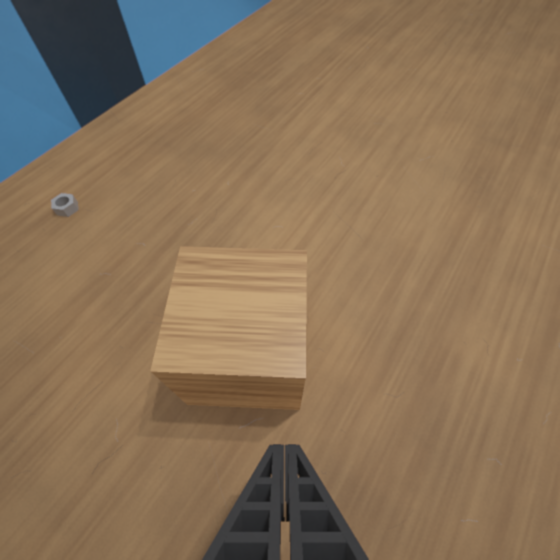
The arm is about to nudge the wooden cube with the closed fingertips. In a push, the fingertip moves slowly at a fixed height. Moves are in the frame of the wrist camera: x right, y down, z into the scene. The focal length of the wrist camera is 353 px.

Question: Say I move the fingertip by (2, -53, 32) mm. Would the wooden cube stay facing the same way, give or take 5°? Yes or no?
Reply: No

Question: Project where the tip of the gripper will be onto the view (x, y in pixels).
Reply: (288, 308)
